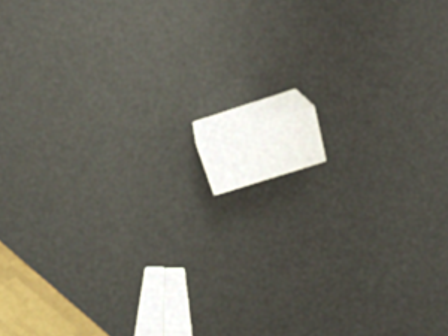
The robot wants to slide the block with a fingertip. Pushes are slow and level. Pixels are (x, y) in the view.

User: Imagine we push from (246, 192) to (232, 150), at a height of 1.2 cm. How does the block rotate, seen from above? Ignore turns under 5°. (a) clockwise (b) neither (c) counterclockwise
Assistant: a
